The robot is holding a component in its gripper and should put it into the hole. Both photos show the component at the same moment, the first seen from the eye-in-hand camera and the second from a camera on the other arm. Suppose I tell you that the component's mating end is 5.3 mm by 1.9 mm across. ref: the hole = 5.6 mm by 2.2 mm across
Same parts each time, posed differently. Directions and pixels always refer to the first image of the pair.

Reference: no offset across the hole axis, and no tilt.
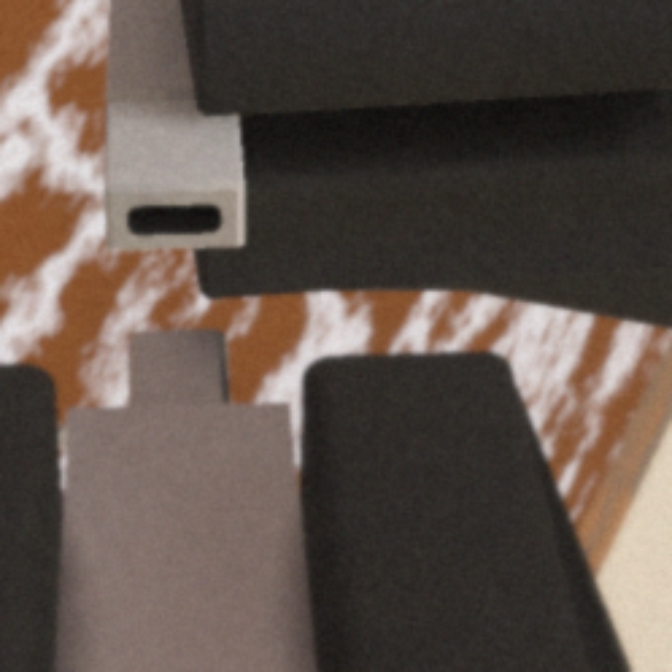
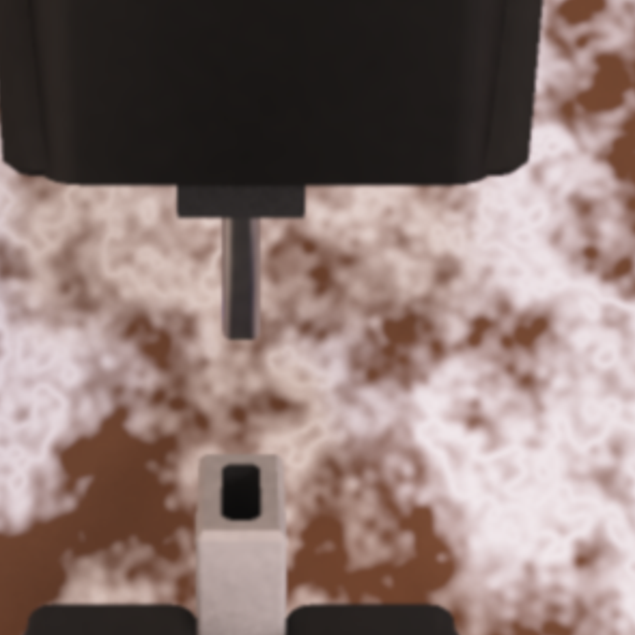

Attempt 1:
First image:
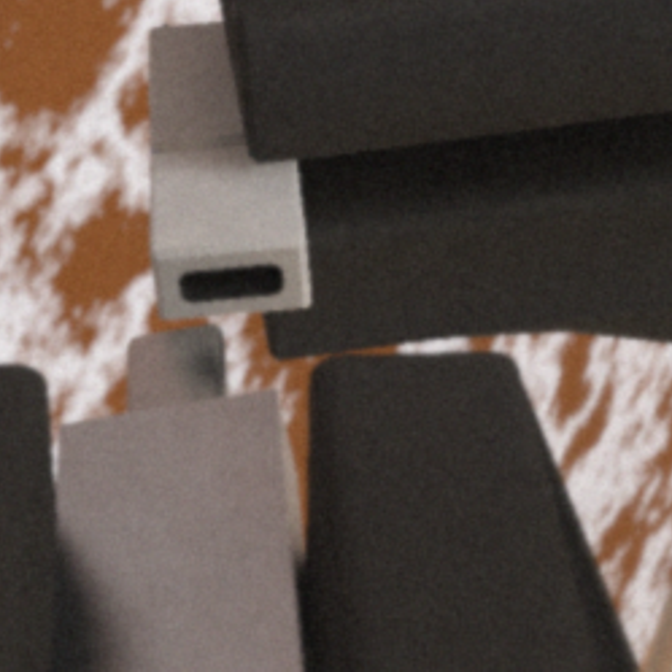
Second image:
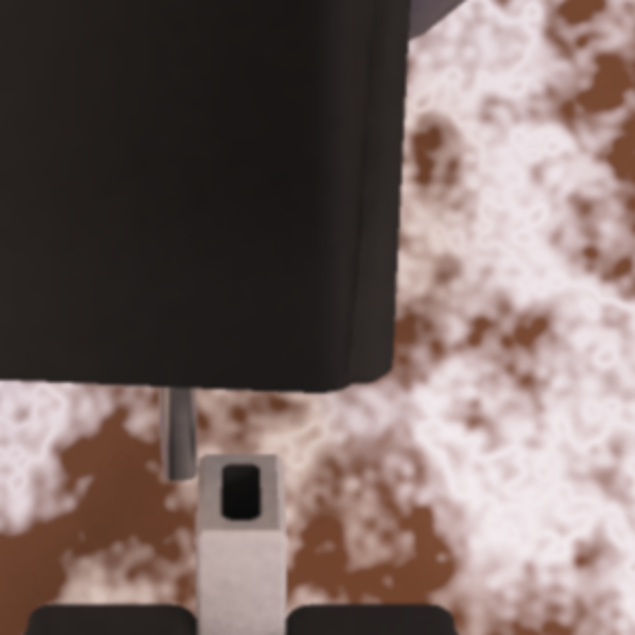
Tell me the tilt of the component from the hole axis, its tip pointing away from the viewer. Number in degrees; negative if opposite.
0
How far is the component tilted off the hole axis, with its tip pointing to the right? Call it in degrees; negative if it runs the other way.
0
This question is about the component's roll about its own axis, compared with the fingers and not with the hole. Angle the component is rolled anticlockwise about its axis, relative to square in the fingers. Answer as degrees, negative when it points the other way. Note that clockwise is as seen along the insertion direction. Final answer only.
10
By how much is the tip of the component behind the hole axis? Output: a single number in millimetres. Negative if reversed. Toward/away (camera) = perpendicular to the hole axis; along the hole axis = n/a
4
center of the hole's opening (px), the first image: (231, 283)
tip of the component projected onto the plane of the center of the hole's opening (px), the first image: (176, 340)

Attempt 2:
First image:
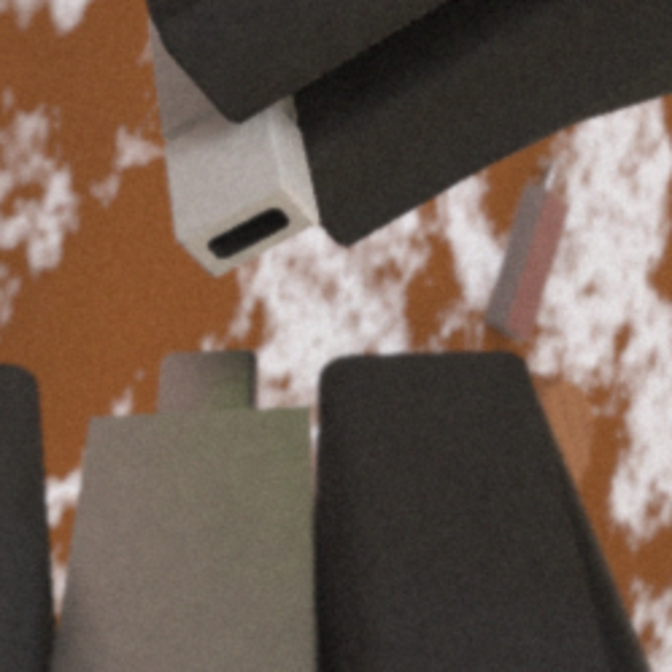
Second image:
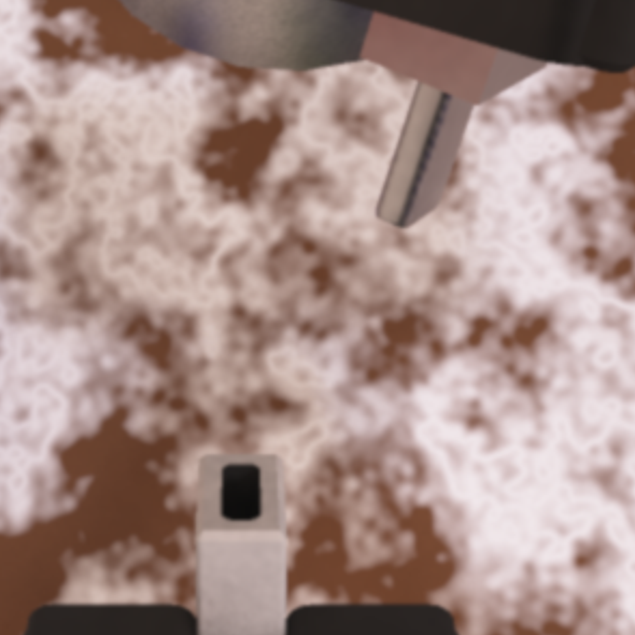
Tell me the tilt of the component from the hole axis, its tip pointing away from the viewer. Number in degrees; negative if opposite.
14
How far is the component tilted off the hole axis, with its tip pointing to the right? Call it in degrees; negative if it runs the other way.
7
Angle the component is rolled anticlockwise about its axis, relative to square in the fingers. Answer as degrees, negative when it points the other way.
4
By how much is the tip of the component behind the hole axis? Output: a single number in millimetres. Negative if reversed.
-8
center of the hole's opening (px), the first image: (248, 233)
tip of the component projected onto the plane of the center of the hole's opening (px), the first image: (181, 155)

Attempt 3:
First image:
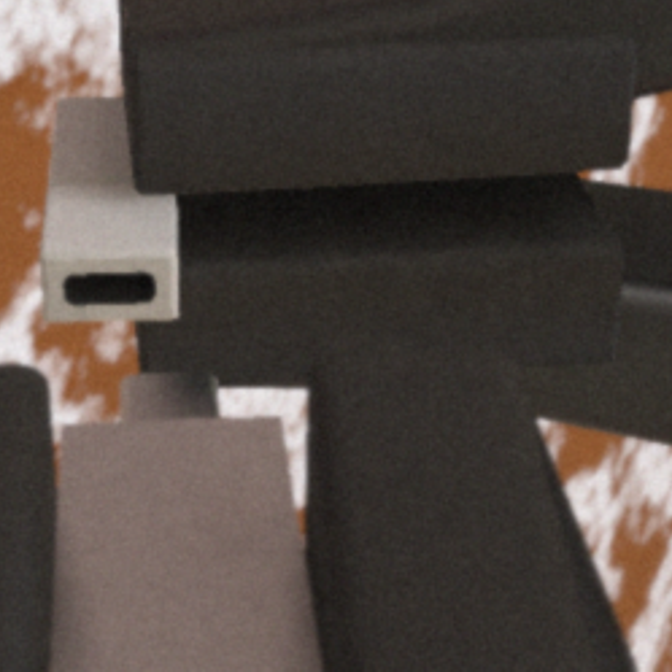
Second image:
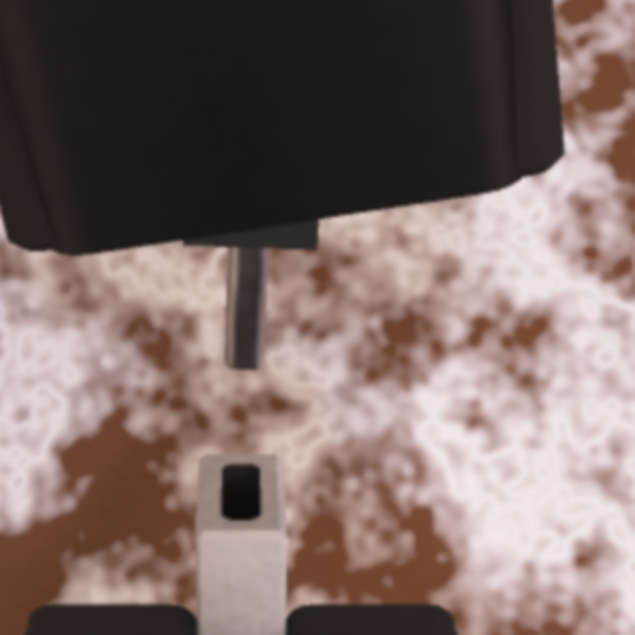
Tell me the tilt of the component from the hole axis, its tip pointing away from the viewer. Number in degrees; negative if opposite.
2
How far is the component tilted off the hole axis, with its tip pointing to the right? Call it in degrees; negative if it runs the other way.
-1
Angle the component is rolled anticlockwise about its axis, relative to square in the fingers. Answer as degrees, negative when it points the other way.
0
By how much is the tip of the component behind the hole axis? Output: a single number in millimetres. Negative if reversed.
0
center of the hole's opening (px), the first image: (109, 288)
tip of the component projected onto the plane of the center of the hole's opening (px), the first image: (166, 285)

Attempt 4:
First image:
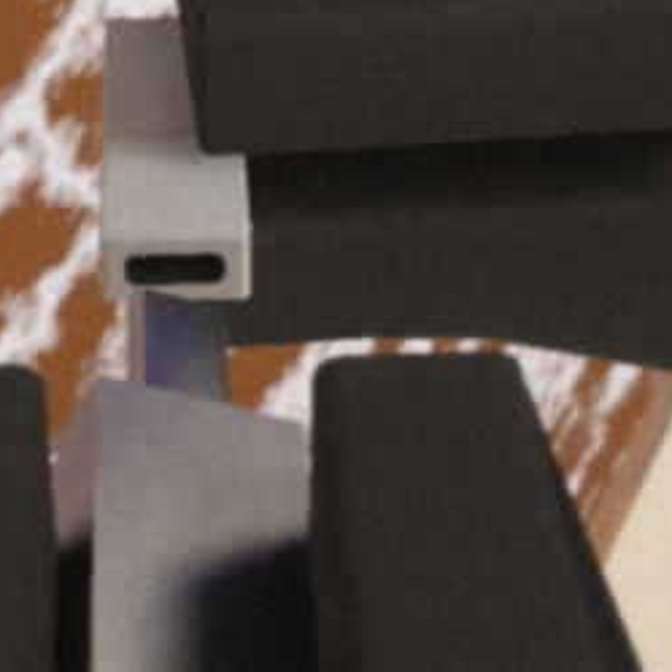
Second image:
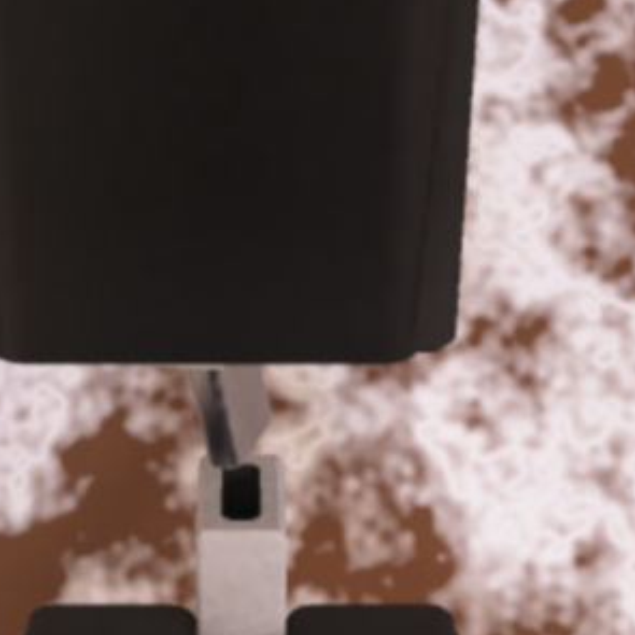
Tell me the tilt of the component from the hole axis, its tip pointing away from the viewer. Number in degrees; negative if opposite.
-10
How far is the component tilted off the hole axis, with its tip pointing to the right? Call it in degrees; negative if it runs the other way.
0
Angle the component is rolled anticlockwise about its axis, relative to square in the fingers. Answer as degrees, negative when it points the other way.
-23
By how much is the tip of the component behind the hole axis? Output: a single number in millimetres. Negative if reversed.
0
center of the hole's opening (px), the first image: (175, 269)
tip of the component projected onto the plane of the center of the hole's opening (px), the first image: (174, 269)

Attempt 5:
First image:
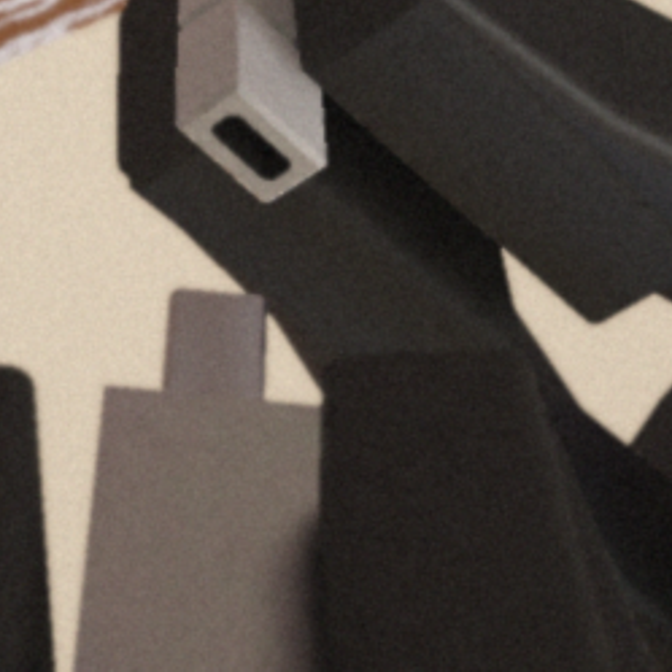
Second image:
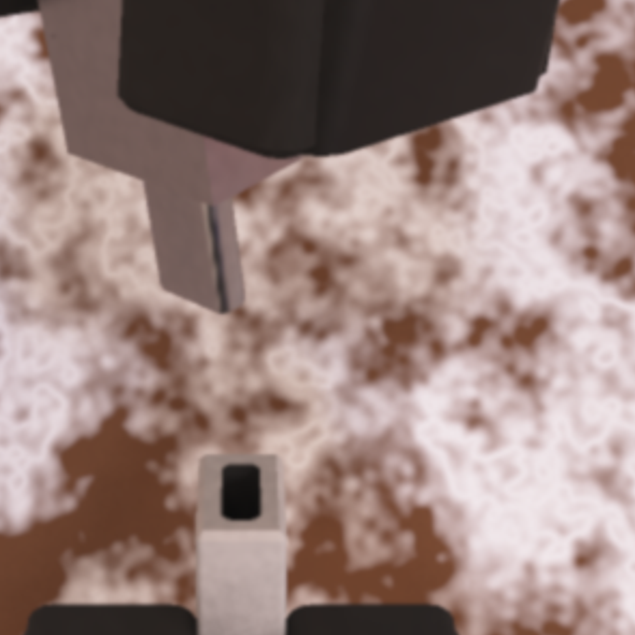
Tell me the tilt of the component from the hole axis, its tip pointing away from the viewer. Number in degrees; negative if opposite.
-7
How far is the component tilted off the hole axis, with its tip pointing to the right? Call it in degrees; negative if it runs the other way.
3
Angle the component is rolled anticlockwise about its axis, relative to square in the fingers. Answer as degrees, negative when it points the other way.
-5
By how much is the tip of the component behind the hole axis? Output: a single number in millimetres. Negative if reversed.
1
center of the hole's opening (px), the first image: (251, 148)
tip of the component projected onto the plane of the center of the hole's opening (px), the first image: (217, 157)
